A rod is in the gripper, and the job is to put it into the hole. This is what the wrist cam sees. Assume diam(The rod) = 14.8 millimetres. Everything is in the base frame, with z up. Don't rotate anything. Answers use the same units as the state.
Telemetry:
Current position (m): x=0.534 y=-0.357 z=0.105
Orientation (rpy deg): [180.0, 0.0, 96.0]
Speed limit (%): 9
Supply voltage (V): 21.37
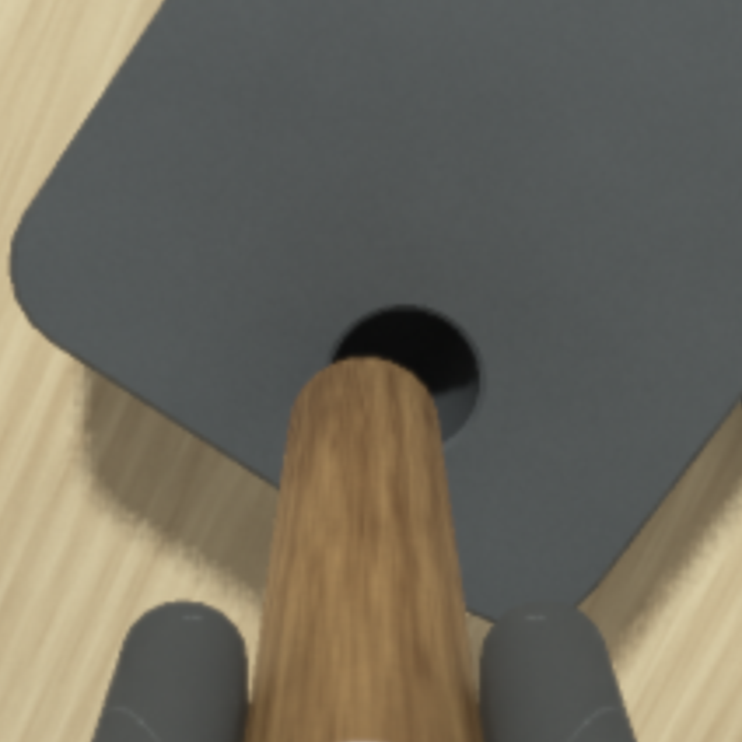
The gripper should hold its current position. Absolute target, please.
x=0.534 y=-0.357 z=0.105
